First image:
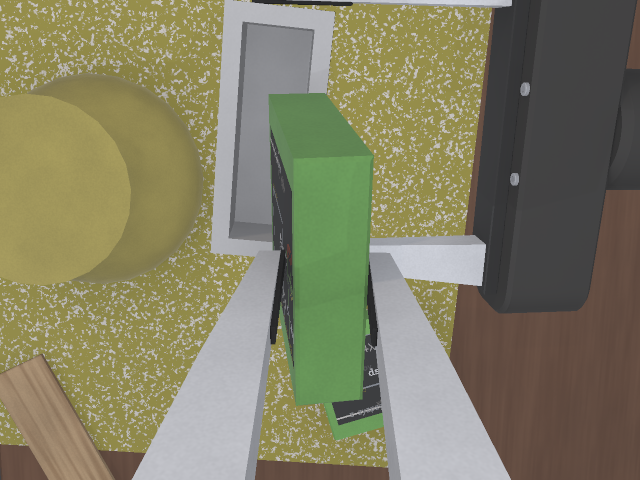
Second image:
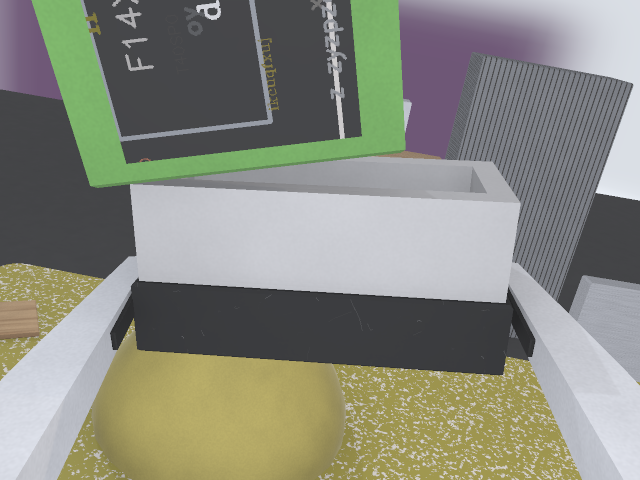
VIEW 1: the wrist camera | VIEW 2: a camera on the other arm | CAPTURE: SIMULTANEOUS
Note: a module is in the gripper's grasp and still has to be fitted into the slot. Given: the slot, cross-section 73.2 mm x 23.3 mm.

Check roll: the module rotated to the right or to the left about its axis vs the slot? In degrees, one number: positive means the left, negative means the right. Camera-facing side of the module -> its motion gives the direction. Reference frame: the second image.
-6.3
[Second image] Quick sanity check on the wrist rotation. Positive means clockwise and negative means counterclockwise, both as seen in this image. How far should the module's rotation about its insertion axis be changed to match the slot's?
6.3°
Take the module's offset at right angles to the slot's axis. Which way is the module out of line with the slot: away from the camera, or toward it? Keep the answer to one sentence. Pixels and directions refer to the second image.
It is out of line toward the camera.
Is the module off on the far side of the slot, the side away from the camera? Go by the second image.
No
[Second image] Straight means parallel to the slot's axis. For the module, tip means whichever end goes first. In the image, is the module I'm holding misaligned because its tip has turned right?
Yes
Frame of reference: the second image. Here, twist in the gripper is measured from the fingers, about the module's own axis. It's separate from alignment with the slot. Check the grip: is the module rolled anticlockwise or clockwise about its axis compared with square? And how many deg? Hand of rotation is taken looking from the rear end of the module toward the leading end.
Anticlockwise, 0.4°
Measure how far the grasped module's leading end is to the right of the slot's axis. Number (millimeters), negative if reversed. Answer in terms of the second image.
-17.9
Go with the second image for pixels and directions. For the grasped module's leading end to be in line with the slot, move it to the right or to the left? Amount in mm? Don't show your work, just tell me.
Right, 17.9 mm
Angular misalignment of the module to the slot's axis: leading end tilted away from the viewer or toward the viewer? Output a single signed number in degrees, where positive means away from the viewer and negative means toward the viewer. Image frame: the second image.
6.5
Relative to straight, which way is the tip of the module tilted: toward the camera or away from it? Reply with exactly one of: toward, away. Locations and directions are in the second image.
away
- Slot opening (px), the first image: [269, 138]
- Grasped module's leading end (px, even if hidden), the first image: [297, 193]
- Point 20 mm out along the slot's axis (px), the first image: [267, 147]
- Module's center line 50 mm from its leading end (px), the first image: [320, 259]
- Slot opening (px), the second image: [327, 171]
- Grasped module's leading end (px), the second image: [250, 157]
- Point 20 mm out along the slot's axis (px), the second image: [329, 88]
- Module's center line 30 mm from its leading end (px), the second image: [226, 18]
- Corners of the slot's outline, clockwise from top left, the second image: [164, 177], [193, 154], [472, 166], [487, 193]
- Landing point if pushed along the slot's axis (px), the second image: [251, 181]
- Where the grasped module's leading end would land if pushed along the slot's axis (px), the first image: [297, 189]
